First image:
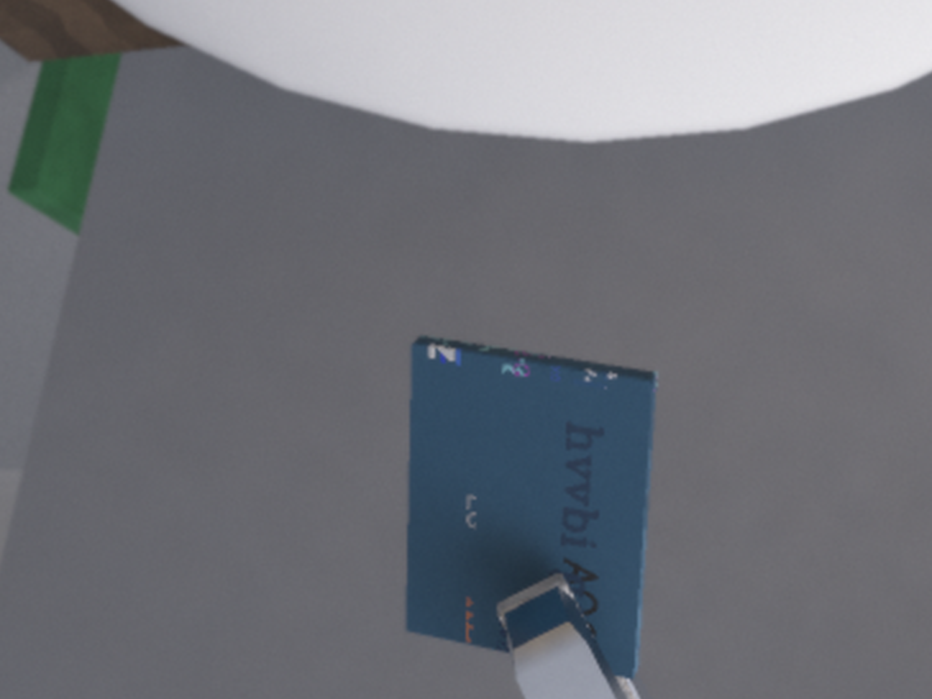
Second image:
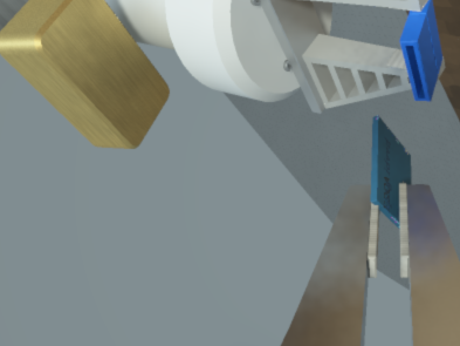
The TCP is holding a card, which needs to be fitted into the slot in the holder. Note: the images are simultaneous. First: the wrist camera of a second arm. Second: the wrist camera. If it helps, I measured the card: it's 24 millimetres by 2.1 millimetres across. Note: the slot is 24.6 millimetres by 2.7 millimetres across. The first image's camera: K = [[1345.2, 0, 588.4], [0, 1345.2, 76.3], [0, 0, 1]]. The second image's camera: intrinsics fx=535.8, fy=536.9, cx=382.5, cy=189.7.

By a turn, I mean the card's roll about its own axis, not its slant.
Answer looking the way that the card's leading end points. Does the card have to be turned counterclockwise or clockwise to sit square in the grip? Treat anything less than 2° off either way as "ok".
Clockwise

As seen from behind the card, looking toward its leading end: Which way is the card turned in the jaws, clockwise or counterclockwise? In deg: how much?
26° counterclockwise

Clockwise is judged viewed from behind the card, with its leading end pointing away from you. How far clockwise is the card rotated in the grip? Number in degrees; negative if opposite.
-26

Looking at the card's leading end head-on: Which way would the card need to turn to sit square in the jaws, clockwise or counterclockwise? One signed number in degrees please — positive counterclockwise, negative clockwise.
+26
